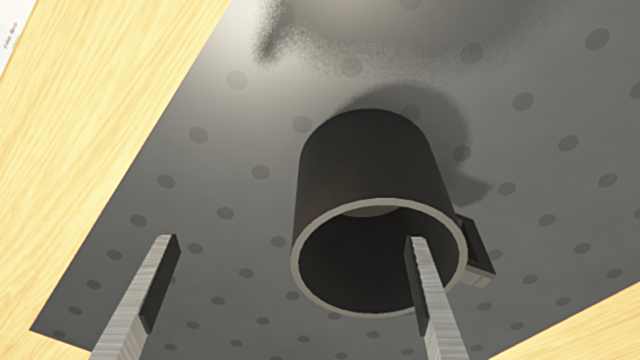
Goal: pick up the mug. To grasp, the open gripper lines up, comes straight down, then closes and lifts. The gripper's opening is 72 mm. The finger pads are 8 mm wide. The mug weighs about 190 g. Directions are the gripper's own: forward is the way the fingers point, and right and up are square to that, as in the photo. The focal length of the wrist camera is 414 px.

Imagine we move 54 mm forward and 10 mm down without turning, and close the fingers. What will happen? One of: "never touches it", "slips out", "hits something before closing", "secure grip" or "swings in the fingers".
hits something before closing

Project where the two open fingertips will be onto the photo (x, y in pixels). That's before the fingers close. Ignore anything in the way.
[218, 170] and [382, 171]

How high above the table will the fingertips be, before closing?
53 mm
